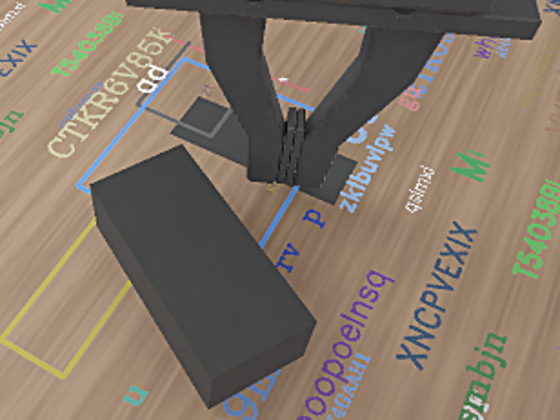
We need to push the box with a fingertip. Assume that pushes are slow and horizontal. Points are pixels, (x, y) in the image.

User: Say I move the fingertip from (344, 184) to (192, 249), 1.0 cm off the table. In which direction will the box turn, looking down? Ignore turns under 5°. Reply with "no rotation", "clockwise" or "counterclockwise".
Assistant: counterclockwise
